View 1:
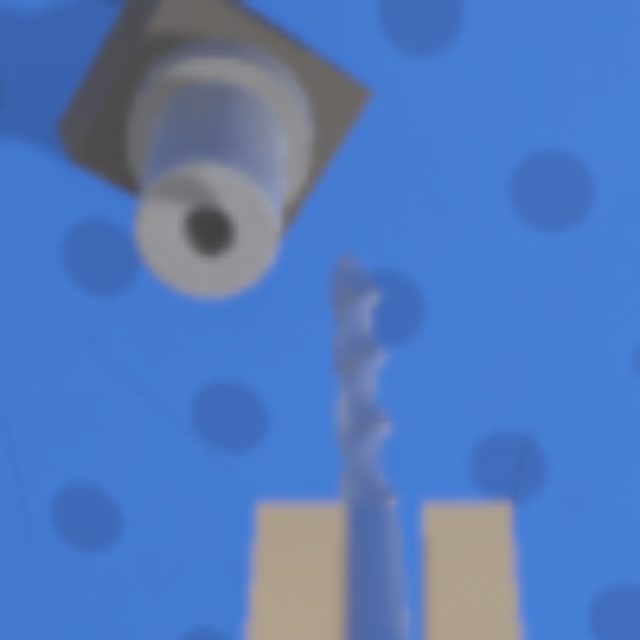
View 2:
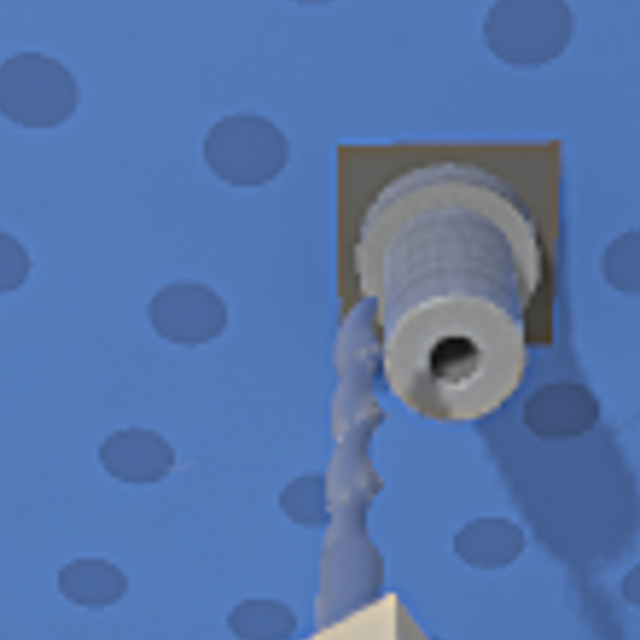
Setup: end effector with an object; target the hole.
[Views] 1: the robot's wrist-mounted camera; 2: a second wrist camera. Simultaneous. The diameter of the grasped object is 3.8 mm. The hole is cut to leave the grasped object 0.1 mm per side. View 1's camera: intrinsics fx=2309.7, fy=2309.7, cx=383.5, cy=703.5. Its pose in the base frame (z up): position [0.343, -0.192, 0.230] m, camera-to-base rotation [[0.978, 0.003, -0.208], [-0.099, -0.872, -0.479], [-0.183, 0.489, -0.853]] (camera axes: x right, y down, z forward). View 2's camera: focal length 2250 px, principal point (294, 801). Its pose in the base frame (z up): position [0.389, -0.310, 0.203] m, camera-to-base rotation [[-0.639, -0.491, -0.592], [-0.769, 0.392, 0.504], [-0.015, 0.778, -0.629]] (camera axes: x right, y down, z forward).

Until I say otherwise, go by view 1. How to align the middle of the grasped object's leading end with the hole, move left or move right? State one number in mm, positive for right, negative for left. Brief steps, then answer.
Leading end at (354, 273), hole at (206, 233)
Gap along the axis ≈ 9.8 mm
Pushed straight in, it lands at (355, 215)
Its miss has a component of 147.4 px right
Scale that way ≈ 13.14 px/mm
Offset = 147.4 / 13.14 = 11.2 mm
Final answer: -11.2
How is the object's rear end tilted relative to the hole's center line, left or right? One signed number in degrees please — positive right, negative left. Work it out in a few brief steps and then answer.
Leading end at (354, 273)
30 mm back along its center line: (367, 485)
If it were straight, that would be at (349, 486)
The difference has a component of 17.8 px right
At about 16.07 px/mm, that's 17.8 / 16.07 = 1.1 mm
Its rear end leans asin(1.1 / 30) = 2° that way, so its leading end points left
Final answer: +2
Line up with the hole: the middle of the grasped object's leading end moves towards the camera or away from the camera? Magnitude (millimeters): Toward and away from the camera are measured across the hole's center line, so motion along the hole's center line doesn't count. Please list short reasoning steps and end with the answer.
View 1: leading end at (354, 273), hole at (206, 233)
View 2: leading end at (362, 316), hole at (455, 362)
Let g be the gap along the axis, d the offset away from view 1's camera, and s the offset to the right in view 1
s ≈ 11.2 mm
In view 1 it looks 1.0 mm out along the axis: 0.43 g + 0.9 d - 0.07 s = 1.0
In view 2 it looks -3.9 mm out along the axis: 0.47 g - 0.32 d - 0.83 s = -3.9
Solving: g = 9.7 mm, d = -2.6 mm
Final answer: 2.6 mm away
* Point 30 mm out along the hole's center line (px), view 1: (178, 428)
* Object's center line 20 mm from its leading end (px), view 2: (357, 445)
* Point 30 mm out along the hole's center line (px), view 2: (470, 568)
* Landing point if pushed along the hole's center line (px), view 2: (362, 257)
